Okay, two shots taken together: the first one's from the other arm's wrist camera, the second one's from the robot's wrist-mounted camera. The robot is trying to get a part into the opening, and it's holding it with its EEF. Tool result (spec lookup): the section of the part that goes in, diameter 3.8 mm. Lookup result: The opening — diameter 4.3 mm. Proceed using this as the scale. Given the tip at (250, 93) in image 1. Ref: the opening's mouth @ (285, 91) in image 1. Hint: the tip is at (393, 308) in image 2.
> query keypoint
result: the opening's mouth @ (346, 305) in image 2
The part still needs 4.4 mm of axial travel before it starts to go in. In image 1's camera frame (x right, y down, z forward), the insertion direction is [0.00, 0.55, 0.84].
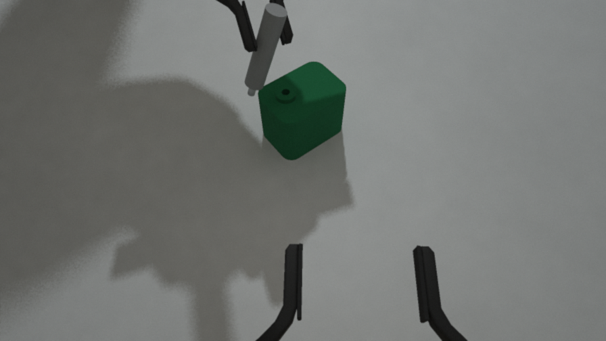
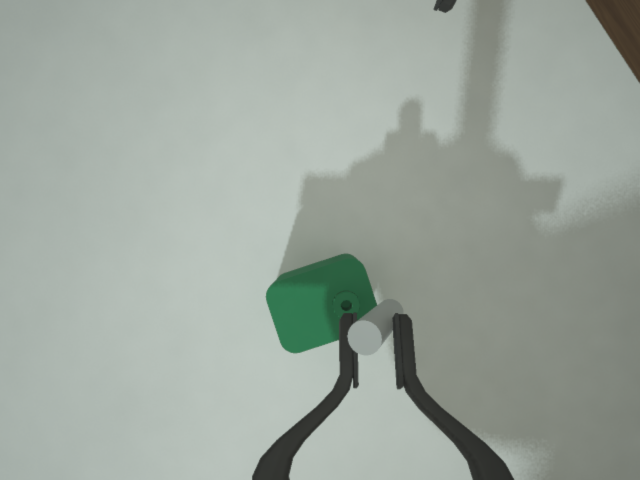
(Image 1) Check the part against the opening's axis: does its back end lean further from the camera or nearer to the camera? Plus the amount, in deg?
Further, 3 degrees
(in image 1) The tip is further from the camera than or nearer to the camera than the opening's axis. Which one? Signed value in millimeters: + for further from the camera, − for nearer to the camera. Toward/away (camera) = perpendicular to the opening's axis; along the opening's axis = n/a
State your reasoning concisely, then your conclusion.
Tip at (250, 93), opening at (285, 91)
Gap along the axis ≈ 4.4 mm
Pushed straight in, it lands at (251, 99)
Its miss has a component of 5.0 px nearer to the camera
Scale that way ≈ 1.42 px/mm
Offset = 5.0 / 1.42 = 3.5 mm
Answer: -3.5
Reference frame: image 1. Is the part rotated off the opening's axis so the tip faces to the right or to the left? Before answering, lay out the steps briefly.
Tip at (250, 93)
30 mm back along its center line: (265, 44)
If it were straight, that would be at (243, 45)
The difference has a component of 22.4 px to the right
At about 2.26 px/mm, that's 22.4 / 2.26 = 9.9 mm
Its back end leans asin(9.9 / 30) = 19° that way, so its tip points to the left
Answer: Left
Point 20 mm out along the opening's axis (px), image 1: (283, 62)
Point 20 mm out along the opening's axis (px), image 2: (349, 316)
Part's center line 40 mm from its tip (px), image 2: (370, 331)
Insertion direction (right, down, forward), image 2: [0.01, -0.03, 1.00]
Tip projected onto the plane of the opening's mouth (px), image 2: (391, 306)
